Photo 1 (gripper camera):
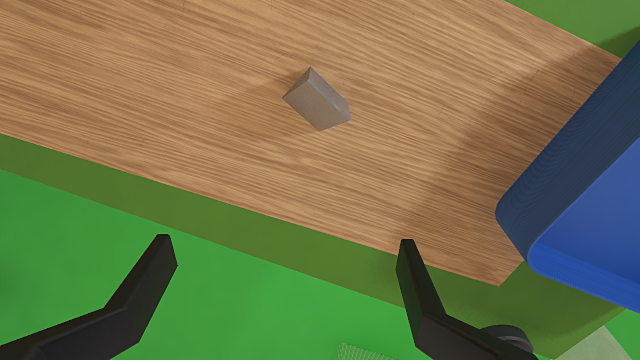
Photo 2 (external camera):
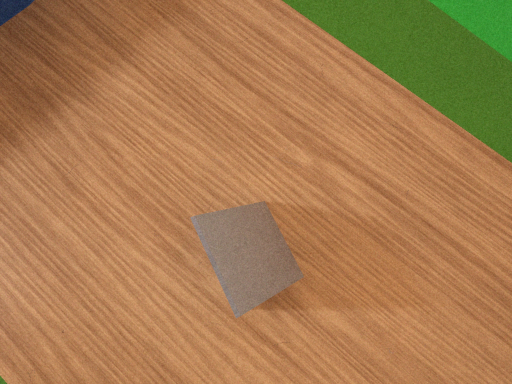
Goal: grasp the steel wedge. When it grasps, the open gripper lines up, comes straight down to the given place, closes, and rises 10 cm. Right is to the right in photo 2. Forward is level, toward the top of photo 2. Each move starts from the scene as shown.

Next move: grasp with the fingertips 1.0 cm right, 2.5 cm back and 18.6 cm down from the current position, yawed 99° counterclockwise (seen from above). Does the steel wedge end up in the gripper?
No

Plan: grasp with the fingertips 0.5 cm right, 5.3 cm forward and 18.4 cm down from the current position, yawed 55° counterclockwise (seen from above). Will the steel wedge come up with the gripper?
No.
